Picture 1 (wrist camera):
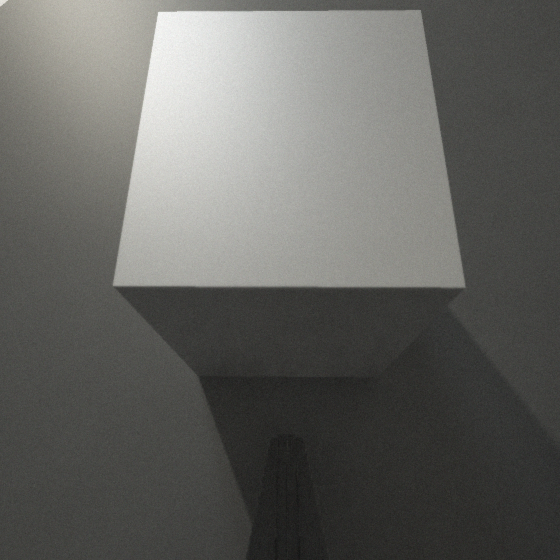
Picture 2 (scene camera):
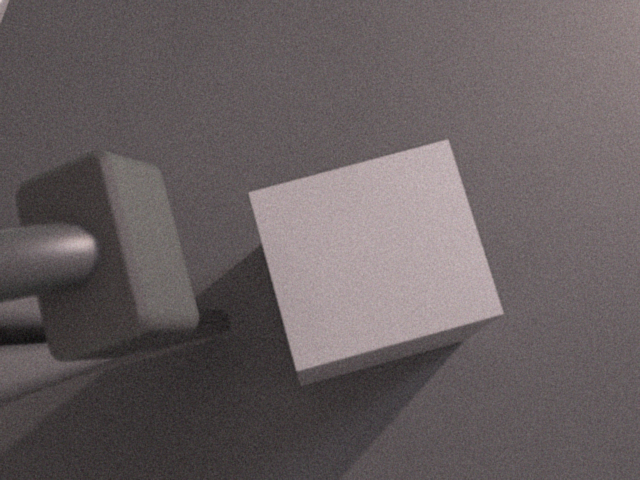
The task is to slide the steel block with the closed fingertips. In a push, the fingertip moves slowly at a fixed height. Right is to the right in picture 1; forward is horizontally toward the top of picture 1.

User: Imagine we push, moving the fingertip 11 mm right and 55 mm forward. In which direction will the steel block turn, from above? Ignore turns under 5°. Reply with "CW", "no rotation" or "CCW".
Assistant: CCW

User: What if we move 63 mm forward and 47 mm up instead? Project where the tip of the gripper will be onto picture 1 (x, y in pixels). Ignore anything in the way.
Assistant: (285, 160)
